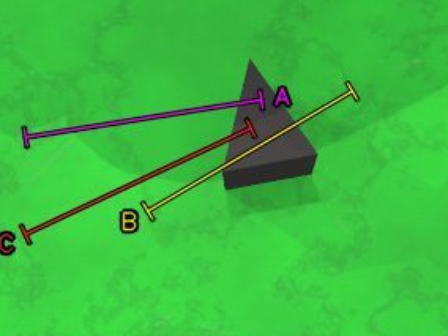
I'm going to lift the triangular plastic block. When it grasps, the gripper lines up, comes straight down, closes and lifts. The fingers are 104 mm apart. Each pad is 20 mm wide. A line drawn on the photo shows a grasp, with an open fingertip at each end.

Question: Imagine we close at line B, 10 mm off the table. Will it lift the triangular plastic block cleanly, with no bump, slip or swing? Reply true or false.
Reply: true
